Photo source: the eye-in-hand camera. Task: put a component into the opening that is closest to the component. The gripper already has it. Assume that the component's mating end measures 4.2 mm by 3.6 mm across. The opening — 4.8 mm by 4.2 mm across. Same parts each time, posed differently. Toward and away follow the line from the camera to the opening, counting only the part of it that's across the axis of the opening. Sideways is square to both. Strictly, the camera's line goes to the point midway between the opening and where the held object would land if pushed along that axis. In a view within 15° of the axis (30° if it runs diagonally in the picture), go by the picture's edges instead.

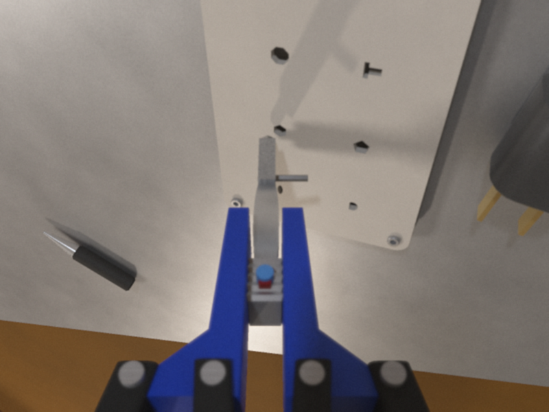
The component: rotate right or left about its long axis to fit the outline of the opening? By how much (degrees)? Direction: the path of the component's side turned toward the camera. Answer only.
Left, 1°

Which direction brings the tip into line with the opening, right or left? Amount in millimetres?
Right, 2.2 mm
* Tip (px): (267, 139)
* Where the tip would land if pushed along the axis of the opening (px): (270, 133)

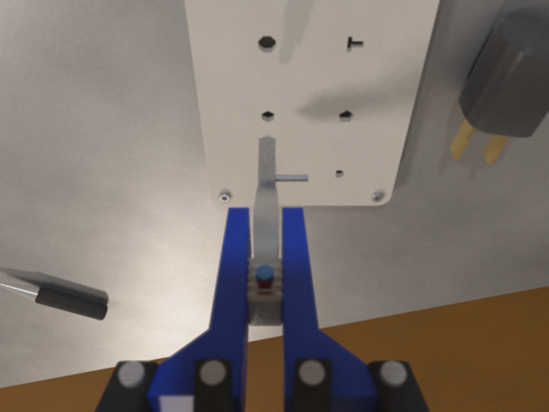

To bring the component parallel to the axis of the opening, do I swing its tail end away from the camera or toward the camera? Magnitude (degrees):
0°

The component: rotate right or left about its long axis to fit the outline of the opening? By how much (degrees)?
0°

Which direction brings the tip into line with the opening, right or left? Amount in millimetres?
0.0 mm
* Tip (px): (267, 139)
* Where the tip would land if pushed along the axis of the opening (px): (267, 116)

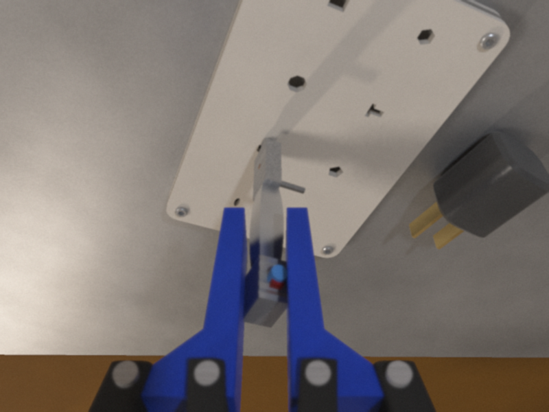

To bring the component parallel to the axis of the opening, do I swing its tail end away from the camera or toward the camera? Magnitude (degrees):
0°

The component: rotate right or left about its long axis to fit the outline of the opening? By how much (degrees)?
0°

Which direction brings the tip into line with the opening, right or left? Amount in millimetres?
Left, 1.3 mm
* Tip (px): (267, 141)
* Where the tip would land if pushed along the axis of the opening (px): (267, 141)

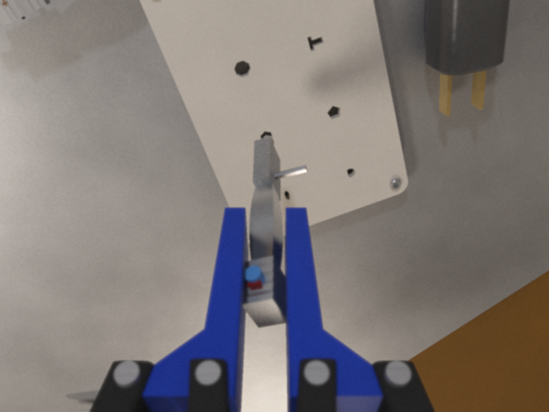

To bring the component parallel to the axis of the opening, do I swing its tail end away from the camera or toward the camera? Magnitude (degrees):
Toward, 13°

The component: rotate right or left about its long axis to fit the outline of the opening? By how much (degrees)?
Right, 3°
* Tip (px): (267, 139)
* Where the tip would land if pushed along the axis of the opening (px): (259, 115)

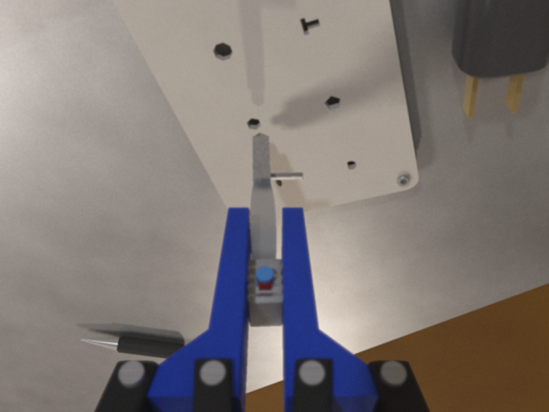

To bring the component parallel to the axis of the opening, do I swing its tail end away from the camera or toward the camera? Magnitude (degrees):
Toward, 4°

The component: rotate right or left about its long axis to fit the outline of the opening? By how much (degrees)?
Left, 18°

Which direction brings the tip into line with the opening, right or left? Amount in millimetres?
Left, 2.4 mm
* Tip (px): (260, 137)
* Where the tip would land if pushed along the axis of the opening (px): (261, 126)

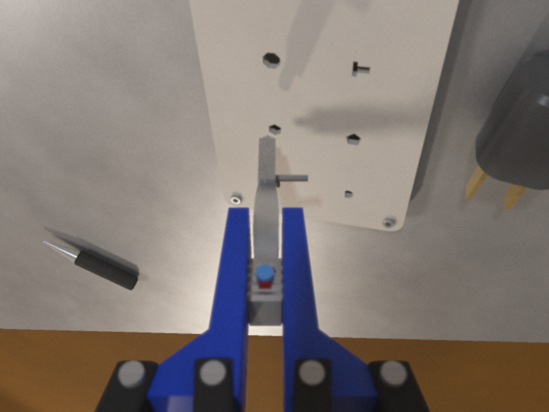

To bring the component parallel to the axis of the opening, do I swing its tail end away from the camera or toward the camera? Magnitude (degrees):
Away, 6°

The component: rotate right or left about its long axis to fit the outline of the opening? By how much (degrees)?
Left, 2°

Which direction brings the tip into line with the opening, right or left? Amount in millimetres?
Right, 1.2 mm
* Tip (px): (267, 139)
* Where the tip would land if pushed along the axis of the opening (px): (273, 122)

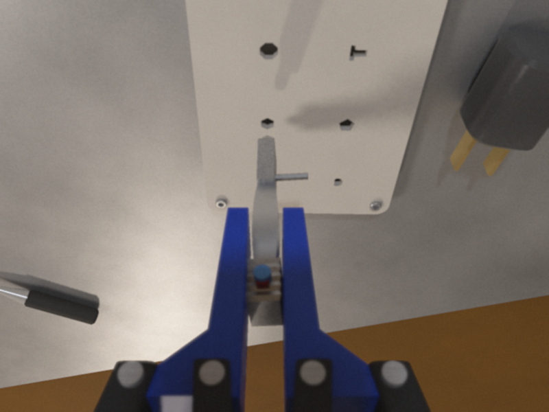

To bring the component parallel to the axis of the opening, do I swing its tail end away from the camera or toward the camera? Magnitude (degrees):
0°

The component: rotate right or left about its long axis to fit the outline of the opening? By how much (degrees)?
Right, 6°

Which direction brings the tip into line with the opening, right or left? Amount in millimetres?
Left, 0.1 mm
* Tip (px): (267, 139)
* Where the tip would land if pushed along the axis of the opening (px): (267, 123)
